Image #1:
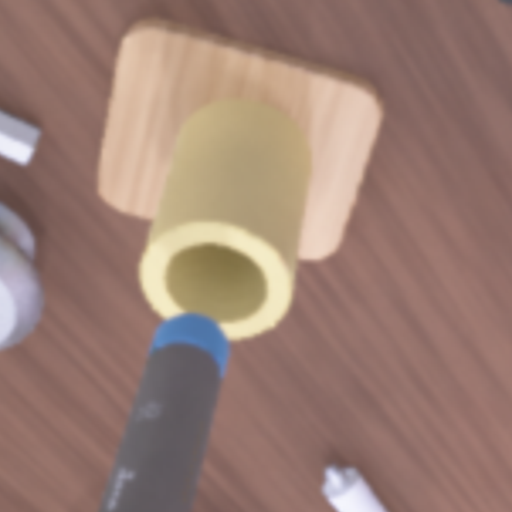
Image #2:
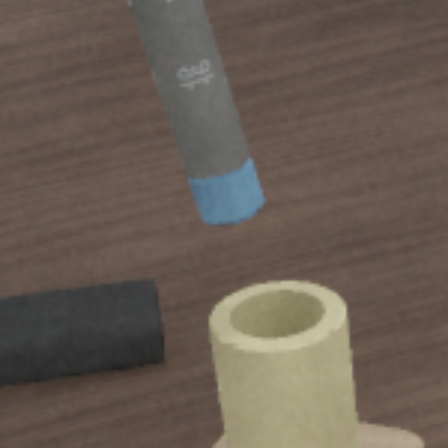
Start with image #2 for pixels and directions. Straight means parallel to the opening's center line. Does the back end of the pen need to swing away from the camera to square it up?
No
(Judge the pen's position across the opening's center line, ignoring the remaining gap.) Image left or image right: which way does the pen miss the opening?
Image left
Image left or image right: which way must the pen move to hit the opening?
Image right
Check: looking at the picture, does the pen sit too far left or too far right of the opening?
Too far left
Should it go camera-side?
Yes.
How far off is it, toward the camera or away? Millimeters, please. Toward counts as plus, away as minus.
-1.0 mm
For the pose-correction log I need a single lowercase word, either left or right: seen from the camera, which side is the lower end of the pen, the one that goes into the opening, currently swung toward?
right
